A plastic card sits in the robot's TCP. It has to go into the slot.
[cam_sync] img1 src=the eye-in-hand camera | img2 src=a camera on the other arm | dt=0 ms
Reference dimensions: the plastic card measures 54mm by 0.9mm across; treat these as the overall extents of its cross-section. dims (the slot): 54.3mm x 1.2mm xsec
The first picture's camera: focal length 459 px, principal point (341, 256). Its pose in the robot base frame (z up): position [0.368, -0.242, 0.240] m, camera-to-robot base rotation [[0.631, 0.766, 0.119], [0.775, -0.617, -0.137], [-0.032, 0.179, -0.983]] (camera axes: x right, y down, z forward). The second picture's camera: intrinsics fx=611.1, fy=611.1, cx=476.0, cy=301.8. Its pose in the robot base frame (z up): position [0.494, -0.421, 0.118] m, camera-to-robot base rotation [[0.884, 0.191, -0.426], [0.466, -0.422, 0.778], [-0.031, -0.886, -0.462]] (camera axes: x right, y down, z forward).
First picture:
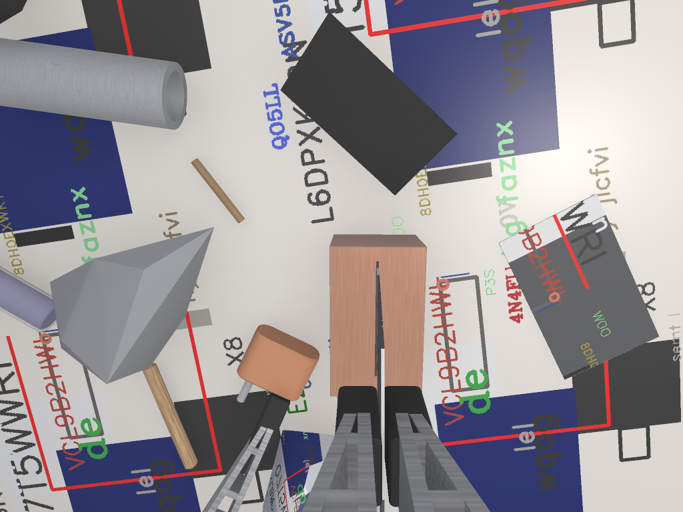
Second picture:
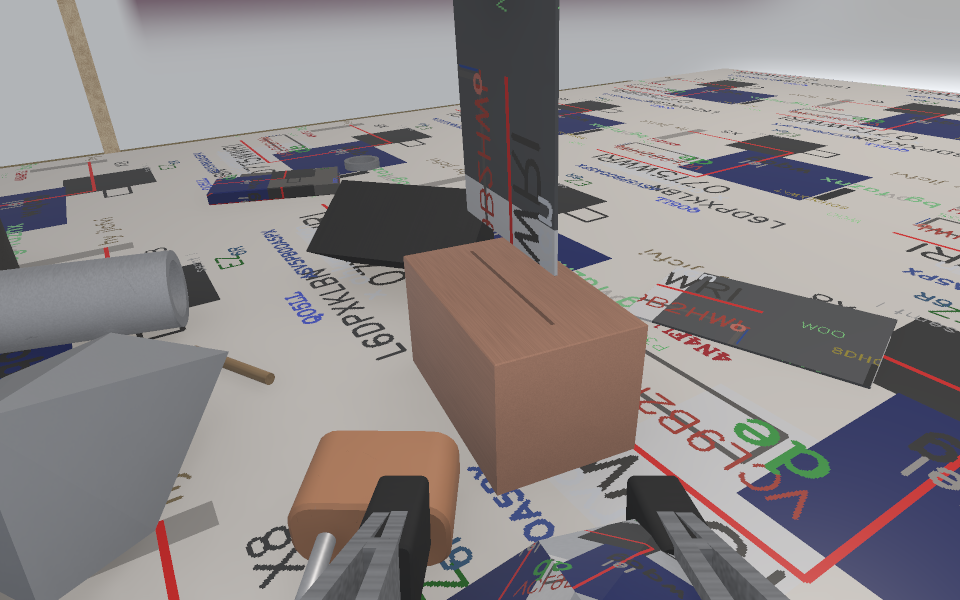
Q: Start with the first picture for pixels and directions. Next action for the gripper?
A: It's lined up and straight, so slide it straight in.
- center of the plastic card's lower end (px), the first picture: (378, 330)
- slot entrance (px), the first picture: (376, 320)
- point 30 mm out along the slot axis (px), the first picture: (380, 344)
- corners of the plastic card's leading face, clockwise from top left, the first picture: (376, 271), (379, 271), (379, 386), (377, 386)
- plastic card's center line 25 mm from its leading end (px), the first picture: (378, 354)
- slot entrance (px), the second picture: (507, 283)
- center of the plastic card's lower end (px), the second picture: (506, 239)
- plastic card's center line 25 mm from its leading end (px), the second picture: (503, 151)
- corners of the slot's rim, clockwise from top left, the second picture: (470, 252), (474, 251), (553, 322), (548, 323)
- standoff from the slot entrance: 13.8 mm
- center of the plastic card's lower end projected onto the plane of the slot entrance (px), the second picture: (507, 283)
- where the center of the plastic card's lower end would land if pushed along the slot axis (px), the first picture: (376, 320)
